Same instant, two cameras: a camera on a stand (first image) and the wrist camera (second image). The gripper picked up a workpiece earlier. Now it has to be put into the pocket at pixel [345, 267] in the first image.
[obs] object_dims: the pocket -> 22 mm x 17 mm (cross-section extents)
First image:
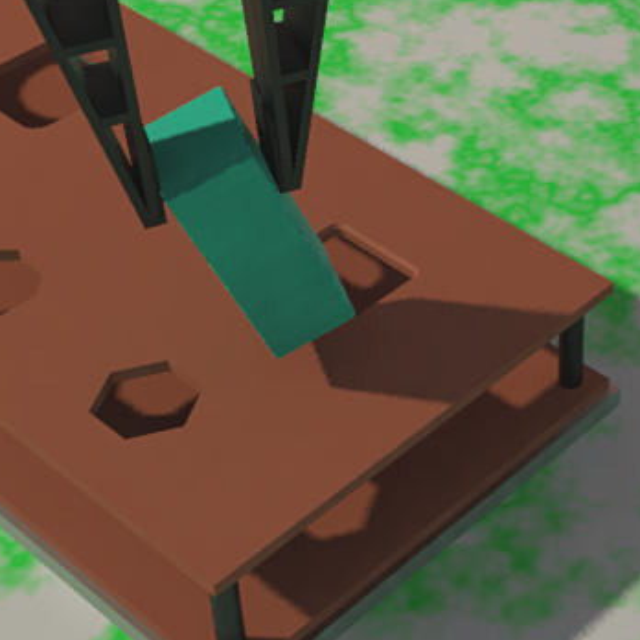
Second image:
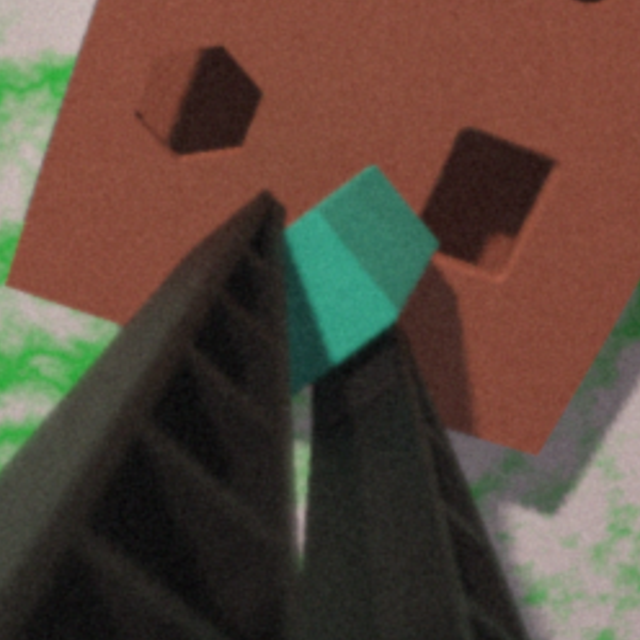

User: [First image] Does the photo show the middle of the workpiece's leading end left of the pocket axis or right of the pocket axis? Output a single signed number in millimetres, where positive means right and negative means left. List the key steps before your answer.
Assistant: Tip at [300, 301], pocket at [345, 267]
Gap along the axis ≈ 9.6 mm
Pushed straight in, it lands at [304, 341]
Its miss has a component of 47.0 px left
Scale that way ≈ 5.4 px/mm
Offset = 47.0 / 5.4 = 8.7 mm
Final answer: -8.7
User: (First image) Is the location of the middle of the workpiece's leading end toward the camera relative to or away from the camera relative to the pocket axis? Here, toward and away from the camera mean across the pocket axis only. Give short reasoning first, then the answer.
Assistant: The first image: tip at [300, 301], pocket at [345, 267]
The second image: tip at [354, 245], pocket at [483, 207]
Let g be the gap along the axis, d the offset away from the first image's camera, and s the offset to the right in the first image
s ≈ -8.7 mm
In the first image it looks -5.3 mm out along the axis: 0.77 g + 0.64 d + 0.01 s = -5.3
In the second image it looks -20.1 mm across the axis (right is positive): 1.0 d + 0.07 s = -20.1
Solving: g = 9.4 mm, d = -19.5 mm
Final answer: Toward
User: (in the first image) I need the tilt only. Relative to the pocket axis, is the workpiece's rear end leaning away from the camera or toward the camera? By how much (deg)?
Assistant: 6 deg toward
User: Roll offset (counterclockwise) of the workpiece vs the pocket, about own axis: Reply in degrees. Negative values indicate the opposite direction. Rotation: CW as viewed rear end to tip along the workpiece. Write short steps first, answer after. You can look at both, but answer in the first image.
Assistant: Across its tip, its midline runs from [261, 323] to [339, 279]
Matched to the pocket, that would run from [271, 333] to [329, 269]
So it's rolled about 27° clockwise
Final answer: -27
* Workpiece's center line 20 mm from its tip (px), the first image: [252, 230]
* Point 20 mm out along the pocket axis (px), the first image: [338, 184]
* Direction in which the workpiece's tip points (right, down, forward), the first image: [0.31, 0.65, 0.70]
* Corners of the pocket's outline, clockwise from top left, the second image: [464, 128], [560, 165], [501, 281], [407, 248]
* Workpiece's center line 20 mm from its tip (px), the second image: [327, 274]
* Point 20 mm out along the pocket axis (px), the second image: [507, 265]
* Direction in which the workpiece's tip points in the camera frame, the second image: [0.24, -0.15, 0.96]
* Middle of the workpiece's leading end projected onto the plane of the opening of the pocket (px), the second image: [350, 219]
